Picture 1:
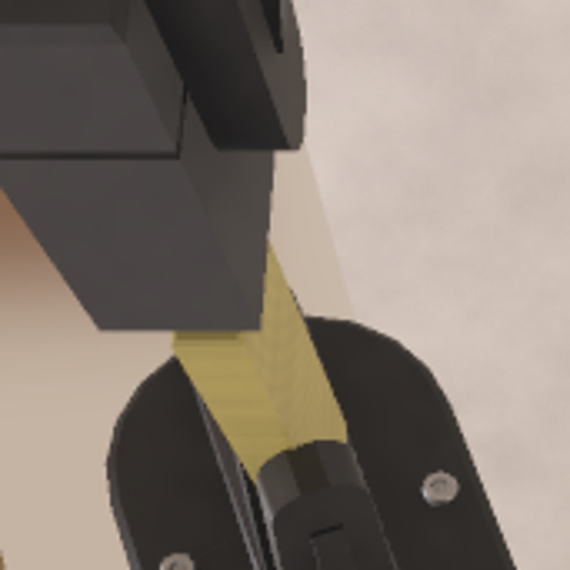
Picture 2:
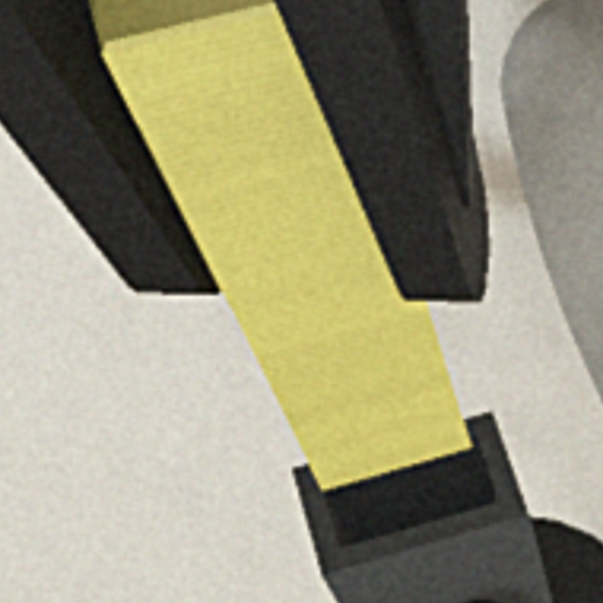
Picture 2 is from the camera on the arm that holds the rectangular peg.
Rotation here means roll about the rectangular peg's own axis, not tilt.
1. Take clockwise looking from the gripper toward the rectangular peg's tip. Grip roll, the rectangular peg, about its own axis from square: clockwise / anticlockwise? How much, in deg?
21 degrees anticlockwise
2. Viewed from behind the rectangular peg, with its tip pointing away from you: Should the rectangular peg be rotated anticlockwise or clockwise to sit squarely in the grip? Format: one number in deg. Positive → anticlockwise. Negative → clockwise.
-21
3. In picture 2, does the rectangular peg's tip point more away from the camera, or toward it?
Away
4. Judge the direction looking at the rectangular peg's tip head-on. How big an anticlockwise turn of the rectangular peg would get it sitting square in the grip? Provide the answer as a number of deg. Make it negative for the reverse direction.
21
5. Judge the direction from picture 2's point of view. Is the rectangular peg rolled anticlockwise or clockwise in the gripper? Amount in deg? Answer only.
21 degrees anticlockwise
